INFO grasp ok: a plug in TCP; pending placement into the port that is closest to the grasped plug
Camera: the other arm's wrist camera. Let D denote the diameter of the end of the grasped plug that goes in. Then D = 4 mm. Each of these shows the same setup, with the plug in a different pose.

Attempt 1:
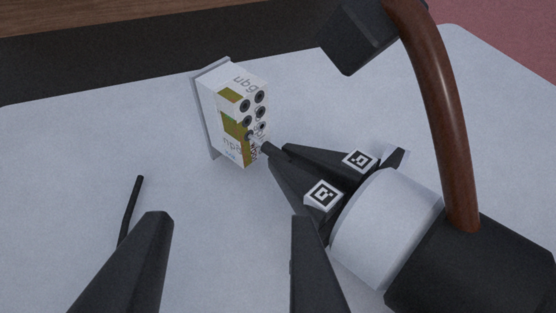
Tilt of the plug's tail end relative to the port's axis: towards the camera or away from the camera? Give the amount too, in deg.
0.0°

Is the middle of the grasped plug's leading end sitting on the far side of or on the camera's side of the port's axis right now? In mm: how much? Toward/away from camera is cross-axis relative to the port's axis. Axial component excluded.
0.0 mm

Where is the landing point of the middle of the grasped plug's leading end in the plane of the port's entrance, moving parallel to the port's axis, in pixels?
(248, 135)

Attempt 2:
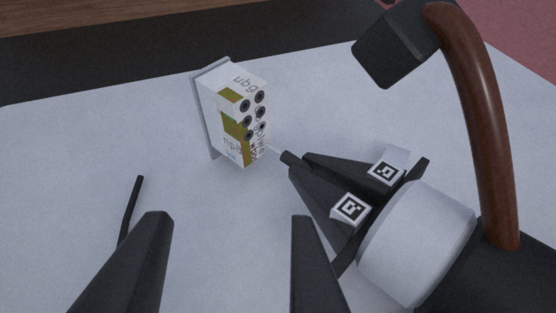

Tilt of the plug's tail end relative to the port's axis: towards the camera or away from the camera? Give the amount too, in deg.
Away, 1.7°

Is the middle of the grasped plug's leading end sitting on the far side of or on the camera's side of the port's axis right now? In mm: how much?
Far side, 2.1 mm

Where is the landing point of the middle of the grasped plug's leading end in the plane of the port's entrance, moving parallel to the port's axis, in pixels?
(251, 134)

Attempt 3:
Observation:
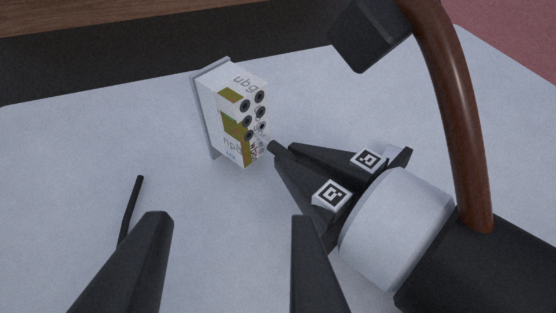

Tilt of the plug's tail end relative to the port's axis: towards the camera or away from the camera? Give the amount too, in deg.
Towards, 2.3°

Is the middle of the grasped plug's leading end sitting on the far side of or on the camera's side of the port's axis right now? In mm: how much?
Far side, 0.6 mm

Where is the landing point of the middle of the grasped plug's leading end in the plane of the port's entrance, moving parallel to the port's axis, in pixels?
(252, 131)
